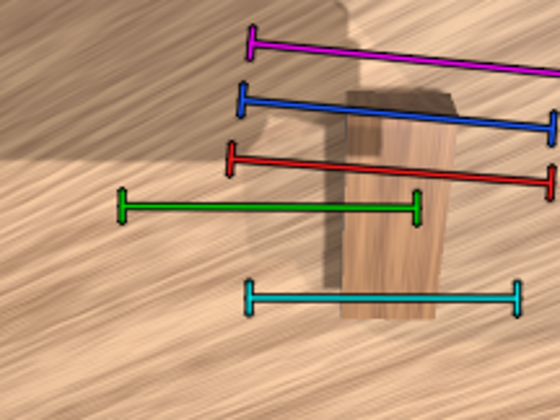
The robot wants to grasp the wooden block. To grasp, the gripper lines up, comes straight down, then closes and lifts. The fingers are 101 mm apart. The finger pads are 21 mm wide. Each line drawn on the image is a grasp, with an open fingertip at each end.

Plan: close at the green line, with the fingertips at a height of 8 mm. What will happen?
A finger hits the wooden block on the way in.
